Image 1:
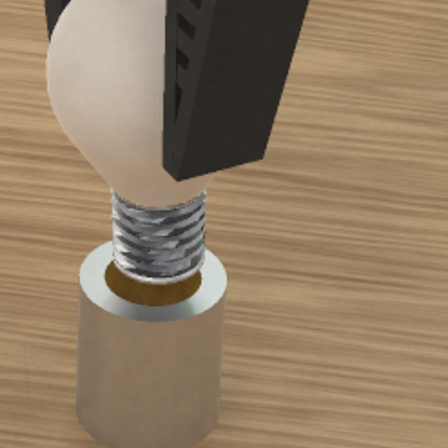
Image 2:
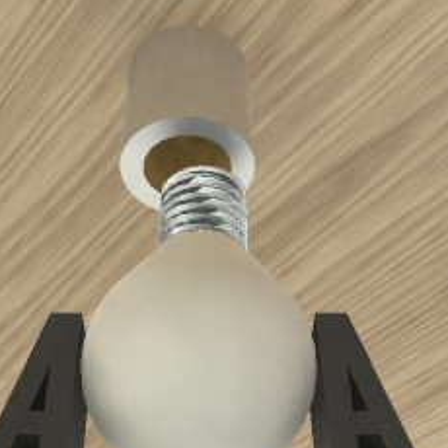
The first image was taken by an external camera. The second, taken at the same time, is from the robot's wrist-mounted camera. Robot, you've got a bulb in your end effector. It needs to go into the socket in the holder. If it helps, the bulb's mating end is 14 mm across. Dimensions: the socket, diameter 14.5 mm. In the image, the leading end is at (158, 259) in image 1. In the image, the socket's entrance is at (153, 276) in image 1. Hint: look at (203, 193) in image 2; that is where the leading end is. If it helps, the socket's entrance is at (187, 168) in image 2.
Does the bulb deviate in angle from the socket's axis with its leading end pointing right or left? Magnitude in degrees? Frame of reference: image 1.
Right, 2 deg

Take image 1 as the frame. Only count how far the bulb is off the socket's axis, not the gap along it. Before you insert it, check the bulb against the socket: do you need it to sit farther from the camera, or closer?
Farther

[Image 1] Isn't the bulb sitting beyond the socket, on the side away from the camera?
No

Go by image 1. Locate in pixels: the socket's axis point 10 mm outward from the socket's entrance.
(155, 221)

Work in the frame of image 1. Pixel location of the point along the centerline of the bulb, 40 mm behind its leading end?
(158, 23)

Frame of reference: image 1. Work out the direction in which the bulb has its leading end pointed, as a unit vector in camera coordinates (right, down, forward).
[0.00, 0.88, 0.47]

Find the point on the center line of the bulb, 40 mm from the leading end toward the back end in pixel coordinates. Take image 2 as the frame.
(197, 417)

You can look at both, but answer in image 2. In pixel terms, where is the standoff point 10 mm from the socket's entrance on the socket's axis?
(186, 212)

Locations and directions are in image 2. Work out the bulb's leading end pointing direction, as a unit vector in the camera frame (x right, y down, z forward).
[0.02, -0.76, 0.65]

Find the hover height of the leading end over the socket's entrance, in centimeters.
0.52 cm

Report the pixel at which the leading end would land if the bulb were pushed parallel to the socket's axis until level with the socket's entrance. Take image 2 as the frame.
(203, 171)

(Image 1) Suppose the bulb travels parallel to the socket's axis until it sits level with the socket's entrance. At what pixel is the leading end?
(157, 287)

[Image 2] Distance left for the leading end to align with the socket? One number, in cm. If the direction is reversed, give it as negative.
0.27

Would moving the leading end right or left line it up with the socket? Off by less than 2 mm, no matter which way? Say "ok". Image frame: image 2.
Left
